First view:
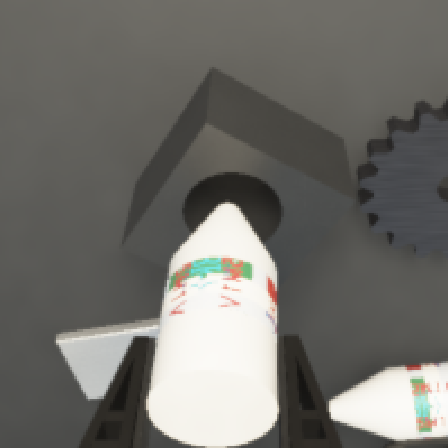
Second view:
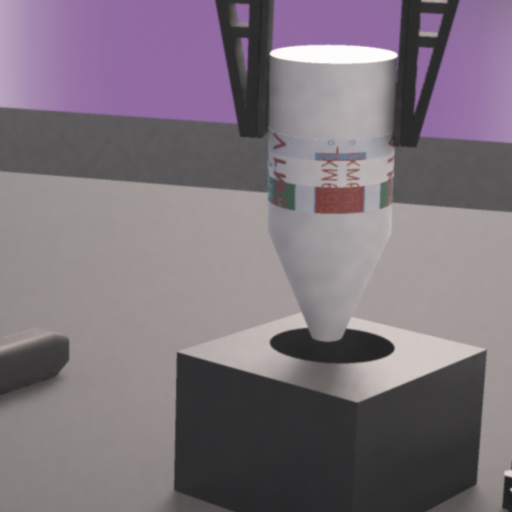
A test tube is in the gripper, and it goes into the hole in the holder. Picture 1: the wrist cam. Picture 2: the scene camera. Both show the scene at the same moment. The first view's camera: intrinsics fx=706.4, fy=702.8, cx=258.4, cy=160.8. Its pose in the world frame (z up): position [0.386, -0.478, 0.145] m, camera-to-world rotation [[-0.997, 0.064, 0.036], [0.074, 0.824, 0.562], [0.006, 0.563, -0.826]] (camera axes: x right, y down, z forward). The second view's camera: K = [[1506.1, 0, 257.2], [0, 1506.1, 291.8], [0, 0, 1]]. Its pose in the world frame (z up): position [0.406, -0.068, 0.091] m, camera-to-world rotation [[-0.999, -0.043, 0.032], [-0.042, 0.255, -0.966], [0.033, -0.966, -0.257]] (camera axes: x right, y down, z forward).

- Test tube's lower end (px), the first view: x=227, y=212
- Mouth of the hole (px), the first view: x=232, y=213
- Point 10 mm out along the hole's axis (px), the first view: x=231, y=238
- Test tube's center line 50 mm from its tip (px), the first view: x=215, y=374
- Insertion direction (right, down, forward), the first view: [-0.01, -0.56, 0.83]
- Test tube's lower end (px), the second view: x=326, y=336
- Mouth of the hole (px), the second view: x=332, y=344
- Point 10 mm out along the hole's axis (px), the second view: x=334, y=297
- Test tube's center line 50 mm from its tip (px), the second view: x=332, y=95
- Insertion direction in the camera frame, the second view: [-0.03, 0.97, 0.26]
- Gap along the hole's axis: 1.3 mm
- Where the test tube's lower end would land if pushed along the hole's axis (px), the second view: x=326, y=342
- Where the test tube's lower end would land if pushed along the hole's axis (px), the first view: x=227, y=209
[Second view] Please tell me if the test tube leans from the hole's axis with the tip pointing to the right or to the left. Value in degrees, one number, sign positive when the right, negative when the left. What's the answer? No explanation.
1
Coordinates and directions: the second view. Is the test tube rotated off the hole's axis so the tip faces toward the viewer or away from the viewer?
Away
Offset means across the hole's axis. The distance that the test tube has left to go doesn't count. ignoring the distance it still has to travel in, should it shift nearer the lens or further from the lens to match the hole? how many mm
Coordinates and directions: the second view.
nearer the lens, 1.3 mm
